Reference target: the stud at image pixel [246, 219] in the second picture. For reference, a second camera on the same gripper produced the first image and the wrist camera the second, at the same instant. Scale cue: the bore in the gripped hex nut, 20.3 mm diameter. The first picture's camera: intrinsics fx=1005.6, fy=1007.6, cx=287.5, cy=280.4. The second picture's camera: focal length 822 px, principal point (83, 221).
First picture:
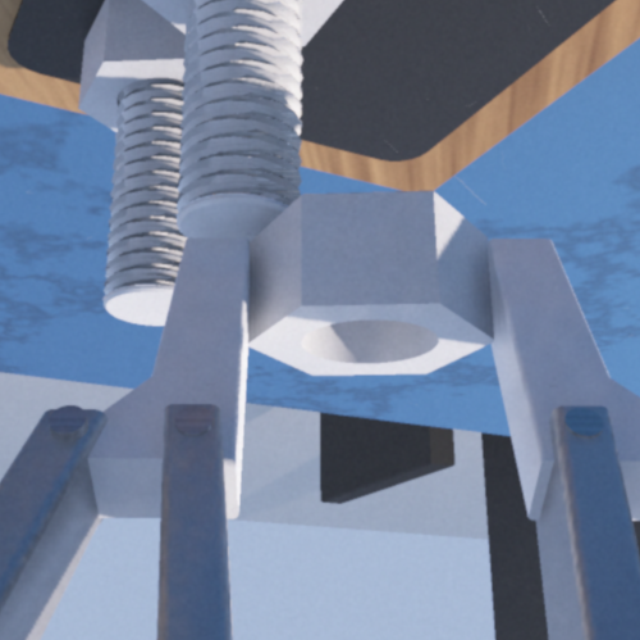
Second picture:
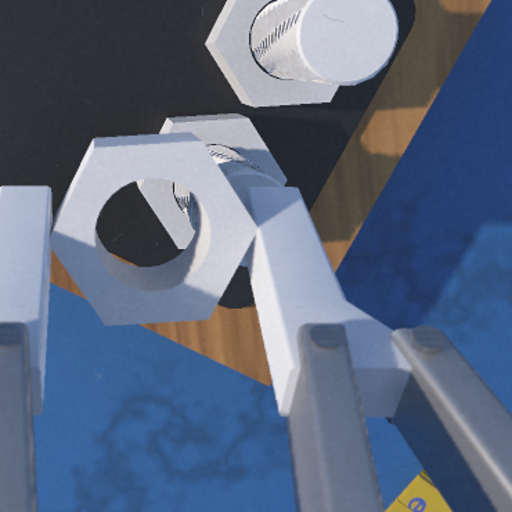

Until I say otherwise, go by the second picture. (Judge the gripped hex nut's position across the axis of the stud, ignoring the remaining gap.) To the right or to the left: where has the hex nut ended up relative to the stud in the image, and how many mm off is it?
To the left, 20 mm
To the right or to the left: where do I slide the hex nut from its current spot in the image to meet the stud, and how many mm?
To the right, 20 mm
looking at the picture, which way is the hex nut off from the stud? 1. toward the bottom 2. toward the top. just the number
2
